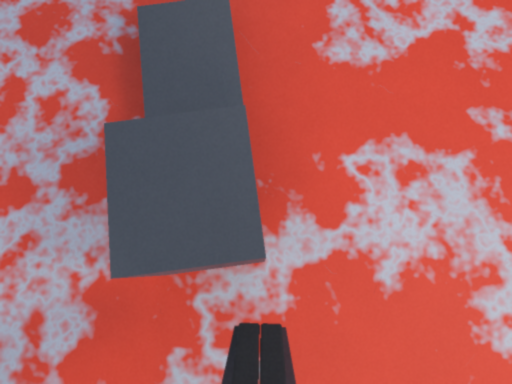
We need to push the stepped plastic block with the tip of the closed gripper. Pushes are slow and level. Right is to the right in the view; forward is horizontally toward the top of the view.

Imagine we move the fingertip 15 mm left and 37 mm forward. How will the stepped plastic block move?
It slides along with almost no turn.

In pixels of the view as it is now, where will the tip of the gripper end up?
(220, 237)

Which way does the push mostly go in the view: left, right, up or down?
up
